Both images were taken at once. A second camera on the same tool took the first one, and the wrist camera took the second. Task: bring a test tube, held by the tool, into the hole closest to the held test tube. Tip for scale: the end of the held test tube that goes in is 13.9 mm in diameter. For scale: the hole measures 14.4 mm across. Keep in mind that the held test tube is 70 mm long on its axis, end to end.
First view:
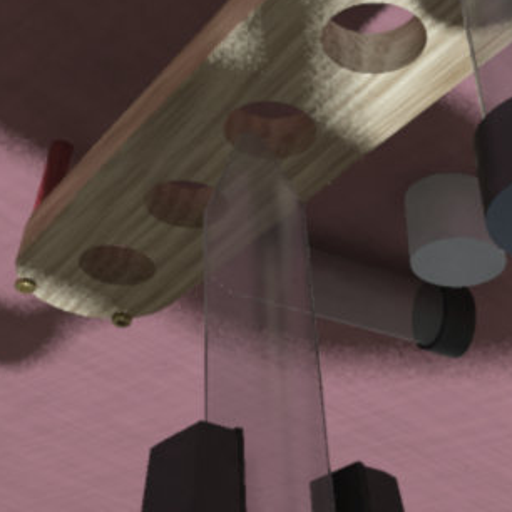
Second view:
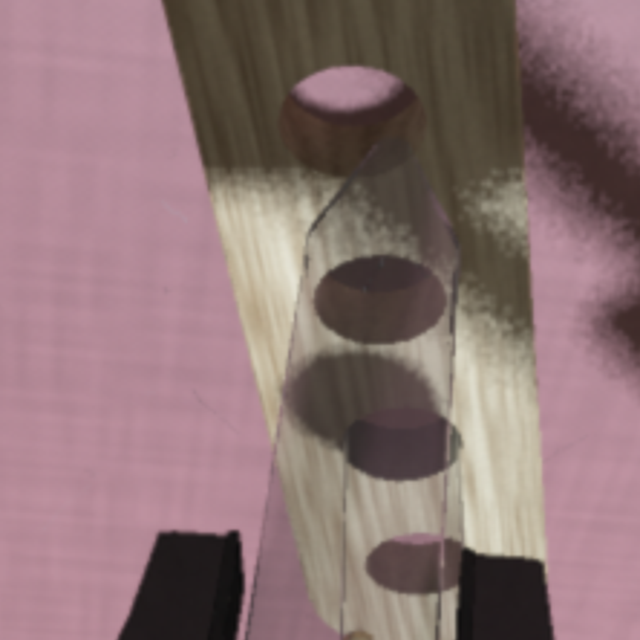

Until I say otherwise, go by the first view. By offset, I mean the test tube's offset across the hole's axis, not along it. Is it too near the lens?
Yes
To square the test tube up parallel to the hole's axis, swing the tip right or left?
right
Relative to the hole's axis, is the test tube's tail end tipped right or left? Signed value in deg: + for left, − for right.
-6
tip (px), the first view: [250, 138]
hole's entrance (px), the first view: [270, 131]
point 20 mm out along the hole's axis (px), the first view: [264, 254]
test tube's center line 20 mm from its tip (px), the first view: [256, 267]
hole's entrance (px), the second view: [352, 124]
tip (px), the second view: [393, 149]
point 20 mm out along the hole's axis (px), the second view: [350, 278]
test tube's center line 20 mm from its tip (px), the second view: [375, 316]
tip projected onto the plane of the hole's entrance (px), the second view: [392, 126]
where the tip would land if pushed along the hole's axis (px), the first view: [251, 119]
